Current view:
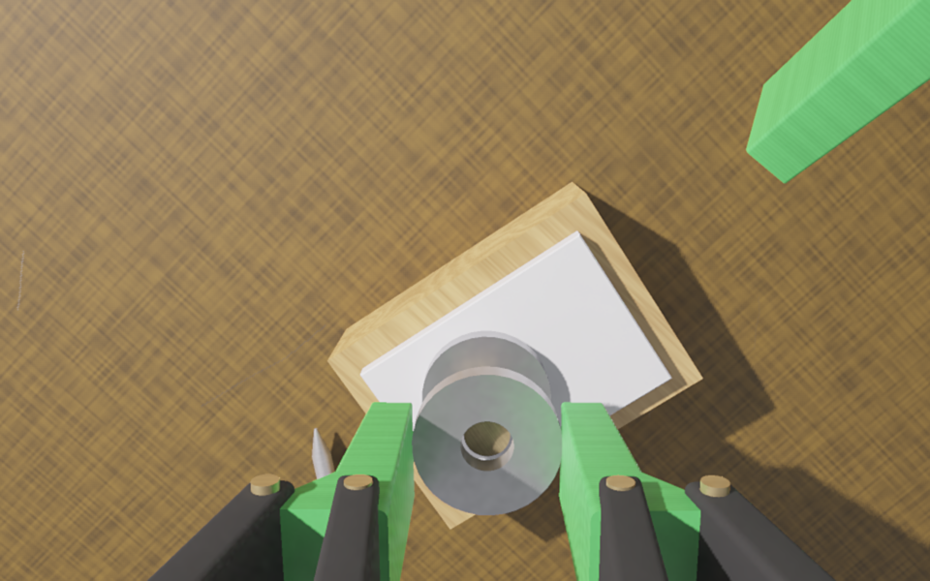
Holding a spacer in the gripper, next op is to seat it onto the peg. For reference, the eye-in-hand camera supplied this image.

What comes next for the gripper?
It's lined up and straight, so guide it straight on.
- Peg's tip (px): (486, 434)
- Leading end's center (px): (486, 435)
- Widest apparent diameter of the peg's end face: 46 px
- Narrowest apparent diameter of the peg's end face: 43 px
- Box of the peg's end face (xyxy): [463, 413, 510, 456]
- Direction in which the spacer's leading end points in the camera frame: [0.02, -0.22, 0.98]
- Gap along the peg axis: 0.13 cm
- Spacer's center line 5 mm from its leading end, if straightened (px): (487, 445)
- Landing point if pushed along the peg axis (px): (486, 433)
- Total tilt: 0 deg
